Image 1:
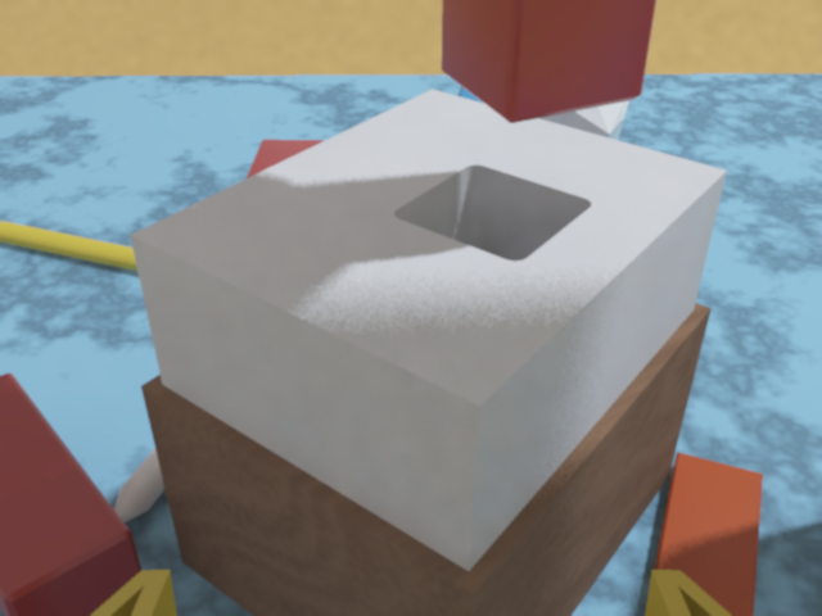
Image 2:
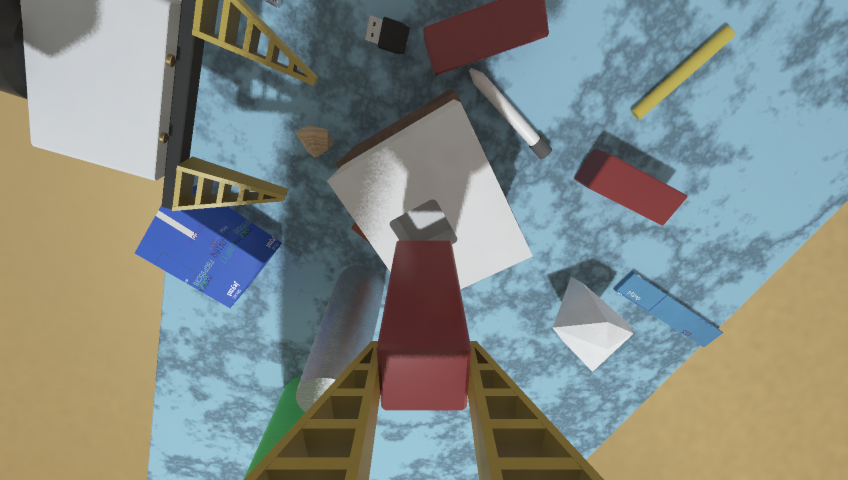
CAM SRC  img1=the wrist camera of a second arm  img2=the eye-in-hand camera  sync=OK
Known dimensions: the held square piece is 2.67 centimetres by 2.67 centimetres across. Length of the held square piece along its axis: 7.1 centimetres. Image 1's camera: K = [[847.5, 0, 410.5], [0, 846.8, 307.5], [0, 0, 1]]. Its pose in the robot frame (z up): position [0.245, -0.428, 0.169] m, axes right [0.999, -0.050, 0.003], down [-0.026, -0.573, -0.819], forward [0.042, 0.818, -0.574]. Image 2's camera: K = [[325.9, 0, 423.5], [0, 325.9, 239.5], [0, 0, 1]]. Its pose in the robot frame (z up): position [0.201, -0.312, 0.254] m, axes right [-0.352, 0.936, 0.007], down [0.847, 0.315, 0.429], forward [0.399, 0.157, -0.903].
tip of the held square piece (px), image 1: (537, 86)
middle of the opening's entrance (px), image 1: (493, 208)
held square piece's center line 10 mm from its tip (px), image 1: (542, 30)
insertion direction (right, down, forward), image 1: [0.00, 0.82, 0.57]
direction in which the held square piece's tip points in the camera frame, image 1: [0.01, 0.81, 0.58]
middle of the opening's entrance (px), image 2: (423, 231)
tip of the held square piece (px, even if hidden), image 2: (424, 264)
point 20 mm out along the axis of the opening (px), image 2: (424, 248)
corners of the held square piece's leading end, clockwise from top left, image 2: (398, 241), (449, 241), (448, 285), (399, 285)
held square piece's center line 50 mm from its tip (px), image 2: (424, 332)
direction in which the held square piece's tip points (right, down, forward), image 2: [0.00, -0.42, 0.91]
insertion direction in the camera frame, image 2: [-0.01, -0.43, 0.90]
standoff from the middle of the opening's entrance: 23.1 mm
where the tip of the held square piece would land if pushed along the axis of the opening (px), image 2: (423, 243)
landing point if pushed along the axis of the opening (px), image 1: (527, 201)

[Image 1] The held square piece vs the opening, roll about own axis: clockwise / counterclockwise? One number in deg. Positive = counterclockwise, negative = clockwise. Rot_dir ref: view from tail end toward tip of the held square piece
-29

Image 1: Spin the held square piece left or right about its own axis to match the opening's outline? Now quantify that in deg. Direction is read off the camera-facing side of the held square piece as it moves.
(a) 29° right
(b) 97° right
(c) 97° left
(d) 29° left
a

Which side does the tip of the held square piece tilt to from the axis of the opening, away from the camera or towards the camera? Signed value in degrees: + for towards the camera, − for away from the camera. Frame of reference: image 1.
-1

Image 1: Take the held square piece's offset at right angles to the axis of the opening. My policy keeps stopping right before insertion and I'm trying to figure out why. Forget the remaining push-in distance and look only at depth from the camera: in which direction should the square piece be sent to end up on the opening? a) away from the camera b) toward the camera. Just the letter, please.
b

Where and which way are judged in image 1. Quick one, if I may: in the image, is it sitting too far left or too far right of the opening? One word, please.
right

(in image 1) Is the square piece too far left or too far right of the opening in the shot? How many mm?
Right, 6.2 mm

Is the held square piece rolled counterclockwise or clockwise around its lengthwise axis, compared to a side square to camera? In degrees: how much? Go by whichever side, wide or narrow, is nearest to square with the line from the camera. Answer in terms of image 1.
counterclockwise, 32°

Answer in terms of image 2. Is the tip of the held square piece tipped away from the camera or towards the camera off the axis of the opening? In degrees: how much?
away, 1°
